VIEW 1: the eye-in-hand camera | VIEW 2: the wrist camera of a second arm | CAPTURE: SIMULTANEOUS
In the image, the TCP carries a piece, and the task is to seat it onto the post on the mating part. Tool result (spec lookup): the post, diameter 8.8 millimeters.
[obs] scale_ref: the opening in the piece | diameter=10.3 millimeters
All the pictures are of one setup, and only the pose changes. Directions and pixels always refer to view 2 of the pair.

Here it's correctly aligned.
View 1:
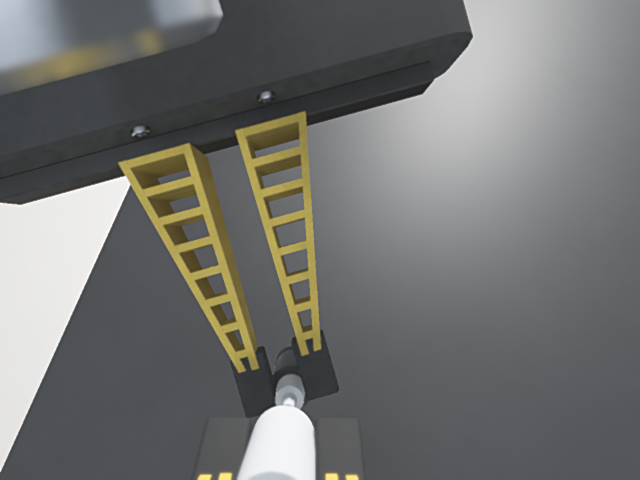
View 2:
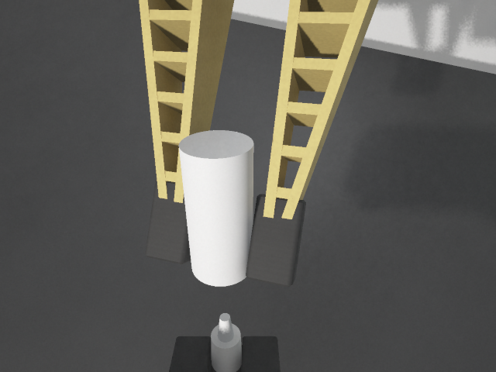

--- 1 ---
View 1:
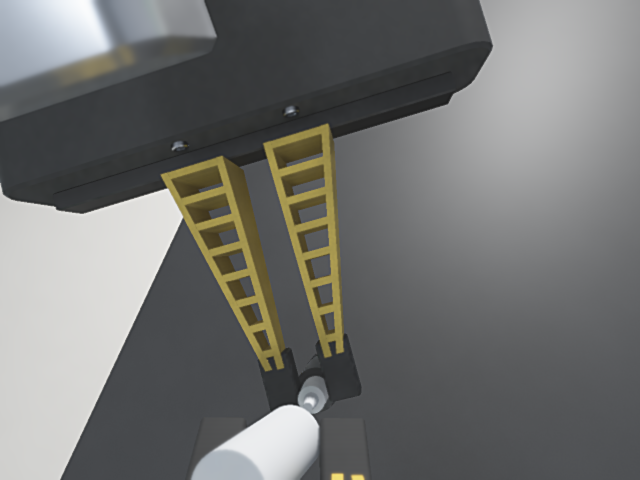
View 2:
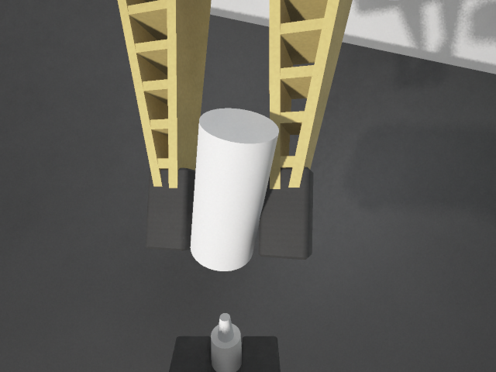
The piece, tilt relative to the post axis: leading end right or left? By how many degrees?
Left, 7.7 degrees

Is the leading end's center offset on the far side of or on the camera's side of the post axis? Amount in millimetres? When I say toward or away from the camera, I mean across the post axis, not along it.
Camera's side, 0.1 mm

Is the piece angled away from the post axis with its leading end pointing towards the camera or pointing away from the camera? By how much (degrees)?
Away, 6.0 degrees

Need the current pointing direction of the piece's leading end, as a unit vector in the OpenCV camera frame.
[-0.14, 0.81, 0.56]

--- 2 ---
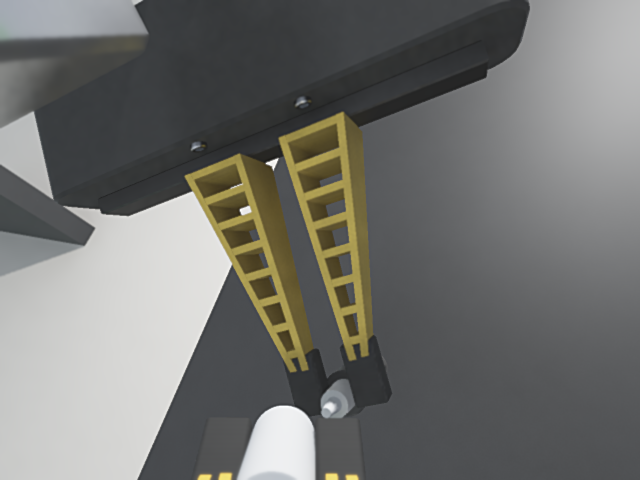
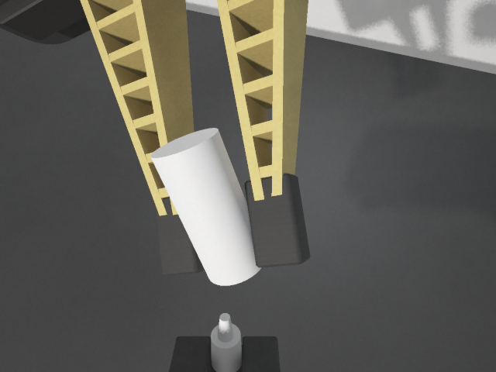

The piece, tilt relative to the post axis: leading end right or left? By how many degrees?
Right, 18.7 degrees

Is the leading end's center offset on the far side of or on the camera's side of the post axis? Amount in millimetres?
Camera's side, 1.6 mm

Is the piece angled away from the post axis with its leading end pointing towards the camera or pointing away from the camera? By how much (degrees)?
Towards, 8.1 degrees

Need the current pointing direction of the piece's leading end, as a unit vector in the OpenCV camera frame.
[0.33, 0.87, 0.36]
